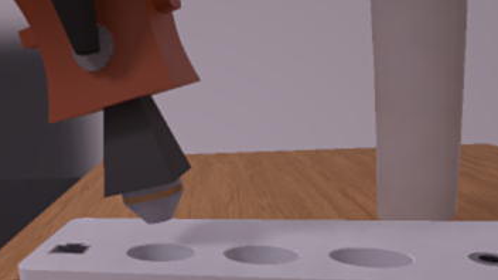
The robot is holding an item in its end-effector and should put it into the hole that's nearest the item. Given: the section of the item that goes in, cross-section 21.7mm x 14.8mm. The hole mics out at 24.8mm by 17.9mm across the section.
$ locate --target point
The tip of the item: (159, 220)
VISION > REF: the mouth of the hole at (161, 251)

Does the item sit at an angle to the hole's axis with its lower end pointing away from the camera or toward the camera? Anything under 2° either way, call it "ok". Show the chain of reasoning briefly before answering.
If it were straight, the item would be seen about 73° from end-on
It's seen about 77° from end-on
Its tail end leans 77 - 73 = 4° away from the camera, so its lower end points toward the camera
=> Toward
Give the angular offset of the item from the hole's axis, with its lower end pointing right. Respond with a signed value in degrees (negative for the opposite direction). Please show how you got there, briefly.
Lower end at (159, 220)
50 mm back along its center line: (119, 69)
If it were straight, that would be at (152, 63)
The difference has a component of 34.4 px left
At about 3.23 px/mm, that's 34.4 / 3.23 = 10.7 mm
Its tail end leans asin(10.7 / 50) = 12° that way, so its lower end points right
=> 12
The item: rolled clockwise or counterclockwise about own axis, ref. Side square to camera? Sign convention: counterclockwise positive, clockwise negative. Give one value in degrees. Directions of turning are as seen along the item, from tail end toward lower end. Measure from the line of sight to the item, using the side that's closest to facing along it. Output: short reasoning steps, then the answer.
Across its lower end, its midline runs from (147, 222) to (171, 218)
Square to the camera, that would run from (147, 224) to (172, 217)
So it's rolled about 22° clockwise
=> -22
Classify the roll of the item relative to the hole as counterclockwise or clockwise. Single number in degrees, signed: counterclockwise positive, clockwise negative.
-8
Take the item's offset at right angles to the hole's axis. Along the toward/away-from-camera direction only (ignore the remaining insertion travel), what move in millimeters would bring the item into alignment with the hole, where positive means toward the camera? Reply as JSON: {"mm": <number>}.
{"mm": 2.4}
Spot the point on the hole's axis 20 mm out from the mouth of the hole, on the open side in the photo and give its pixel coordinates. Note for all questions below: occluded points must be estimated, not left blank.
(158, 195)
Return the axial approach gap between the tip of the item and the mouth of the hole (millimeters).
10.6 mm
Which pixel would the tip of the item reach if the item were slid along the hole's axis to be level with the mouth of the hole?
(161, 249)
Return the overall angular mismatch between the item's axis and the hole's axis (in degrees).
13°
